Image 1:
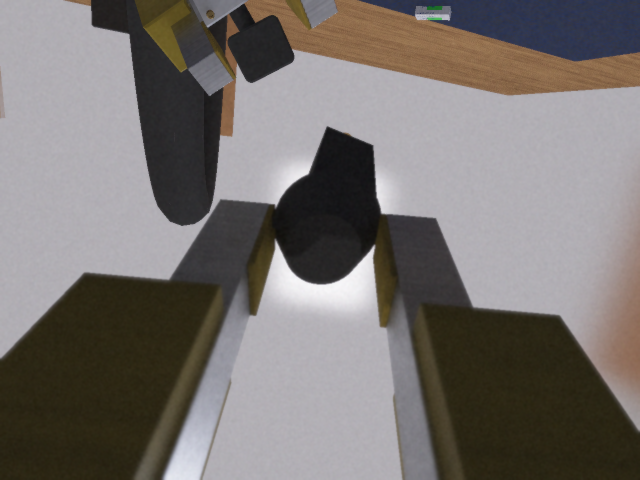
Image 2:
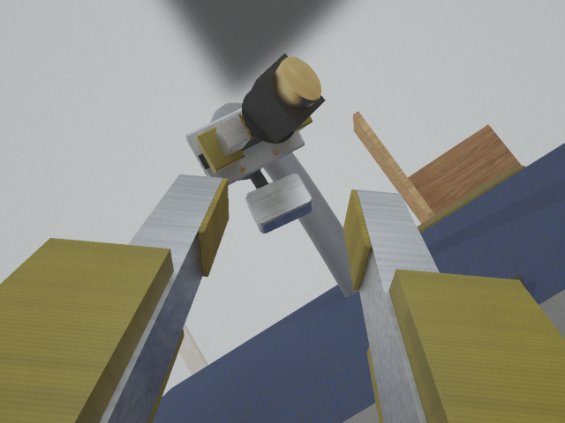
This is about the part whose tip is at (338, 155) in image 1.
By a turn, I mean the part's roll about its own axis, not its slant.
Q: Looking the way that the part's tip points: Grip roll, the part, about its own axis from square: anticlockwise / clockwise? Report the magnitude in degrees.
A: 17 degrees clockwise
